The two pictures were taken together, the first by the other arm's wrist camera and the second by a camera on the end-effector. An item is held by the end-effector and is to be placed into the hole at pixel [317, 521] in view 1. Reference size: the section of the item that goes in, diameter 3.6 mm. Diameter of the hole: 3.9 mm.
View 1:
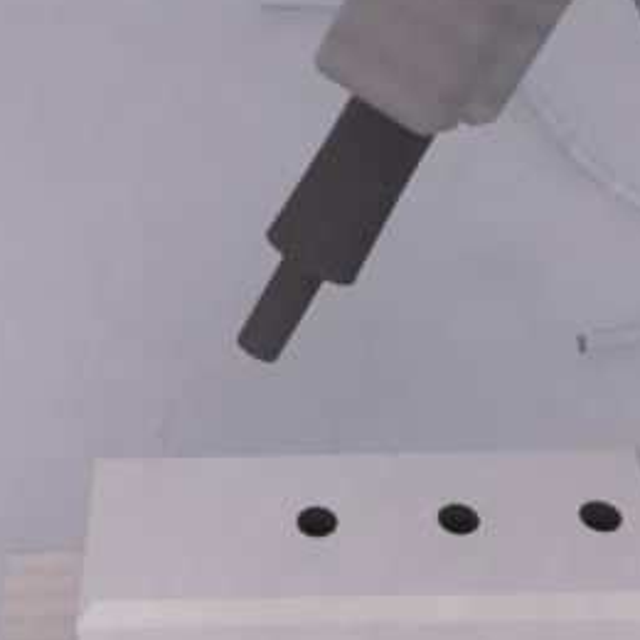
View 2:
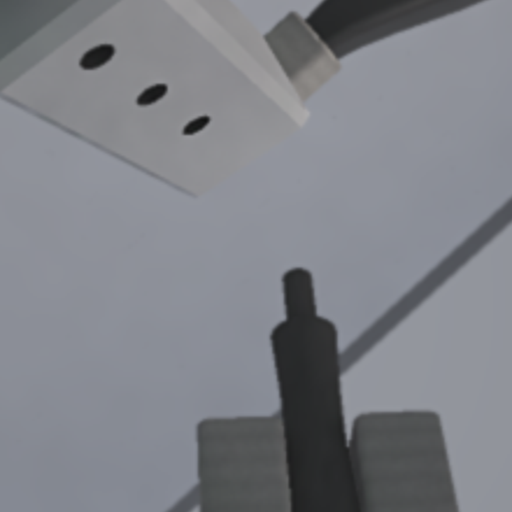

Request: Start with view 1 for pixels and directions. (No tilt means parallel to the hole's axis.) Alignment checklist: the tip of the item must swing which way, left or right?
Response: right

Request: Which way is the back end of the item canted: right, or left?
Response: It's canted right.

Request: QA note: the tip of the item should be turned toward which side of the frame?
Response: Right

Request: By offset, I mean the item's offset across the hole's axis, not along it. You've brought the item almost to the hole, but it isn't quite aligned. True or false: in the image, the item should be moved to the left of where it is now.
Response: False

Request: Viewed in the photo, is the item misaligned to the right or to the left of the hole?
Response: Left

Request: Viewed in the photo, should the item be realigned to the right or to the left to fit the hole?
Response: Right

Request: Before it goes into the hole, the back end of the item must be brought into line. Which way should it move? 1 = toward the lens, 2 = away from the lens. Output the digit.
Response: 1

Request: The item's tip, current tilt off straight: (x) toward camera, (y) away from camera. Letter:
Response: x

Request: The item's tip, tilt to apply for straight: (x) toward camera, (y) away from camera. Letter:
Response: y

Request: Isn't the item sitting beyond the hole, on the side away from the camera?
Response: No

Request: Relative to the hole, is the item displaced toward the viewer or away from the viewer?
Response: Toward the viewer

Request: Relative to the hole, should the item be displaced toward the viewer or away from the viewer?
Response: Away from the viewer
